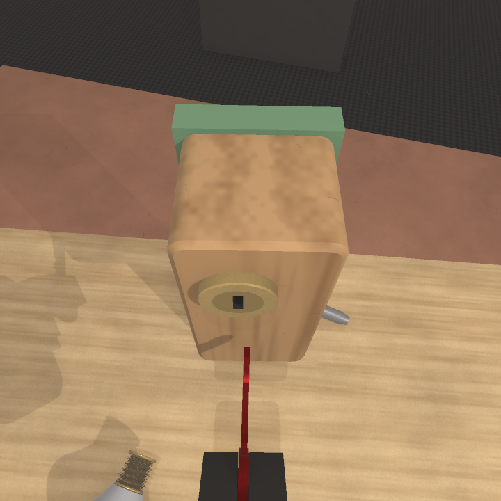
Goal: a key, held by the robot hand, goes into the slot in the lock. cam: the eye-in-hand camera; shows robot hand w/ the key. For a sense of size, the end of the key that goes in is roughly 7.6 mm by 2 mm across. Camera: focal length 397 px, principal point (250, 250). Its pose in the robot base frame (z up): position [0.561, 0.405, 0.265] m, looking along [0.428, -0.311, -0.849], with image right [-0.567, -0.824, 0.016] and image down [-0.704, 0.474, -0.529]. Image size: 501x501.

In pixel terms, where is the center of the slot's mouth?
(238, 302)
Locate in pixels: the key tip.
(246, 346)
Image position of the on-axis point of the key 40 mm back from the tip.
(243, 483)
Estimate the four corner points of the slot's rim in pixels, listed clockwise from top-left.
(232, 295), (243, 295), (243, 309), (233, 308)
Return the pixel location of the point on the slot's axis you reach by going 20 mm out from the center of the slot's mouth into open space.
(235, 381)
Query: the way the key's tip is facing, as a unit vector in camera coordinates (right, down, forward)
[0.03, -0.98, 0.19]
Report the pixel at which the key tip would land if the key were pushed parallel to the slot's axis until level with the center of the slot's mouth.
(247, 340)
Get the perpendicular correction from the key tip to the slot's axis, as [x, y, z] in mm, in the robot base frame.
[1.5, 2.1, 29.2]
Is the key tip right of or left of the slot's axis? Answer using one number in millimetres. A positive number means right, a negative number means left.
2.8
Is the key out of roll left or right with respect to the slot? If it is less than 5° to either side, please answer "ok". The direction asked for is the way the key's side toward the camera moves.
ok
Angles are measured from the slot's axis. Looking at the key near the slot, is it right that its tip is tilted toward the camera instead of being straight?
Yes
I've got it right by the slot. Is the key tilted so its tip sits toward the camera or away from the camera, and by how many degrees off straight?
Tip toward the camera, 21°
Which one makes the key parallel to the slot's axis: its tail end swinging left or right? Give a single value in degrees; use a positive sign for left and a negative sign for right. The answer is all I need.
-1
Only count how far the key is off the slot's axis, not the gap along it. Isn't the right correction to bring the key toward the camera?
Yes
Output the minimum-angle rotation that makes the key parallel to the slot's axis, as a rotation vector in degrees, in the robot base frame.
[12, 17, 1]
